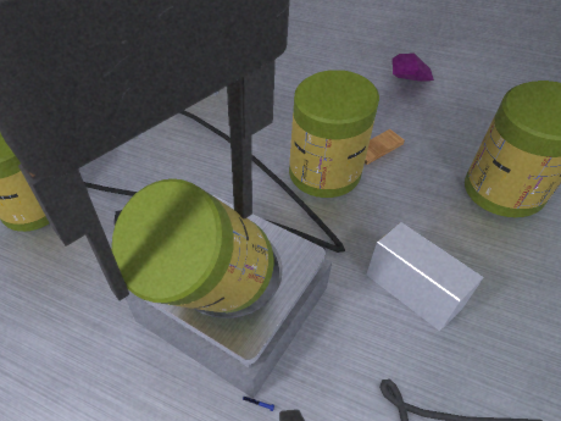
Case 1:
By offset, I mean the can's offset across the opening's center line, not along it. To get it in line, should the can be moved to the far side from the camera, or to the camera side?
To the far side from the camera, 6.1 mm.
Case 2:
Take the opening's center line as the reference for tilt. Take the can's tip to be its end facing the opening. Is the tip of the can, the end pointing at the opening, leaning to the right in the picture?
Yes
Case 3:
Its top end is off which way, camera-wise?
Toward the camera.
